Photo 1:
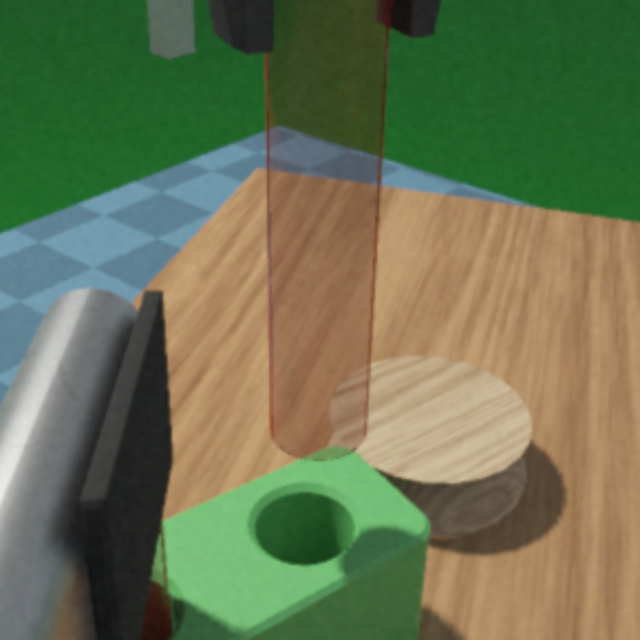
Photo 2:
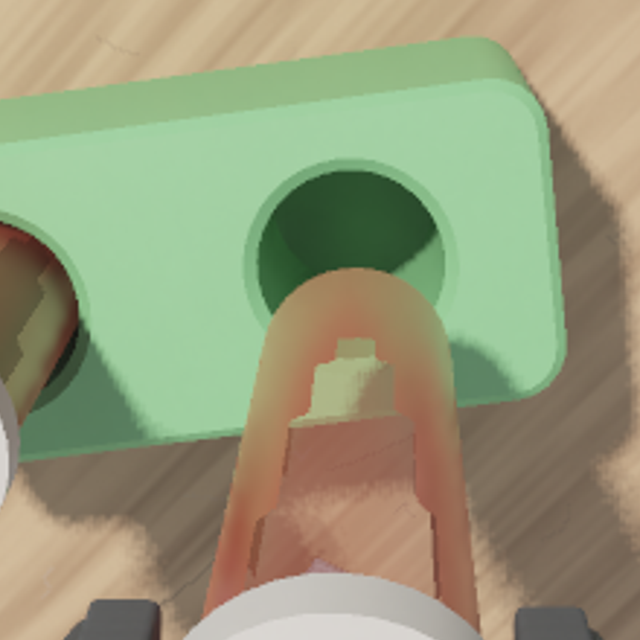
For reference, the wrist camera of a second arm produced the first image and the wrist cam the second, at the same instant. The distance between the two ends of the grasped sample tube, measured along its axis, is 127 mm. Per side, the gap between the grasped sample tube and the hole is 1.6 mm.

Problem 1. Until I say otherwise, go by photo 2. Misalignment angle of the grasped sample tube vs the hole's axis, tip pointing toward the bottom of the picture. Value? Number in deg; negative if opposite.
0
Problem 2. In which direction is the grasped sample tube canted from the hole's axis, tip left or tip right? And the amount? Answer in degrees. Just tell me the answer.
right, 1 deg
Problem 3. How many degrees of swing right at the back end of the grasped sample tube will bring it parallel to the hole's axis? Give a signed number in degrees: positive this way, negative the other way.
1
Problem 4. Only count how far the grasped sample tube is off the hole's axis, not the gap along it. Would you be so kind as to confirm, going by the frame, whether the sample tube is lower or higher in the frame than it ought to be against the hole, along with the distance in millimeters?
Lower, 4.6 mm
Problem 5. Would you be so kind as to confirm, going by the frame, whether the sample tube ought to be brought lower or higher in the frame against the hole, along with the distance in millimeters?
Higher, 4.6 mm
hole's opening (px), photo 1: (305, 522)
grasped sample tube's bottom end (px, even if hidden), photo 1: (318, 431)
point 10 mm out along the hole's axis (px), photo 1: (305, 495)
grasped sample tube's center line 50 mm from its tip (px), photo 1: (322, 264)
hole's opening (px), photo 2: (350, 269)
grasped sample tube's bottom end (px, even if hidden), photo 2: (356, 360)
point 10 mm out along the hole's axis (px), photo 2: (350, 283)
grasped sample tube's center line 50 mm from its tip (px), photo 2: (349, 478)
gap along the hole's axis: 35.9 mm
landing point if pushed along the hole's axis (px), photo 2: (357, 299)
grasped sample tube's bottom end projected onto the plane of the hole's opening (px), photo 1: (315, 531)
